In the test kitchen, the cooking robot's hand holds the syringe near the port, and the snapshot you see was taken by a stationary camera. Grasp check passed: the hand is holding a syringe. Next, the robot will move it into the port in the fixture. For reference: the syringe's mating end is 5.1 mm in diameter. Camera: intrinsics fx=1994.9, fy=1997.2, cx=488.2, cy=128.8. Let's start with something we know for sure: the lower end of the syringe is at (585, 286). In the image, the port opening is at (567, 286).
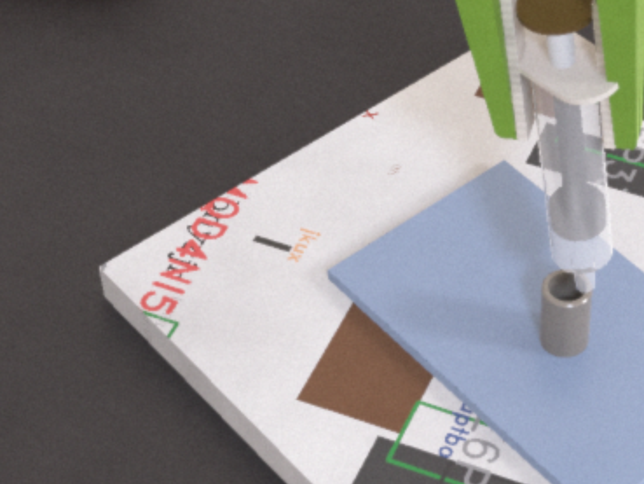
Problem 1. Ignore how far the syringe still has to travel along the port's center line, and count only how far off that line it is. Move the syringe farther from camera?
Yes

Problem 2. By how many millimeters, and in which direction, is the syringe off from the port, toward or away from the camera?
12 mm toward the camera

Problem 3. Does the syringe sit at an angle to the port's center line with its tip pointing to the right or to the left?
right

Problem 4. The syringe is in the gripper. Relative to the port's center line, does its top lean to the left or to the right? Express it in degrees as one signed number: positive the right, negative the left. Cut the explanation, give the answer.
-6
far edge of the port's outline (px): (568, 272)
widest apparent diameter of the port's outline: 38 px
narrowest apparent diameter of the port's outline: 29 px
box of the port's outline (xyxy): [548, 272, 586, 301]
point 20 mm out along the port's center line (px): (570, 229)
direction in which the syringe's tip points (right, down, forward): [0.10, 0.73, 0.68]
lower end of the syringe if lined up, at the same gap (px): (569, 244)
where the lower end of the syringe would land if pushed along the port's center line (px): (582, 328)
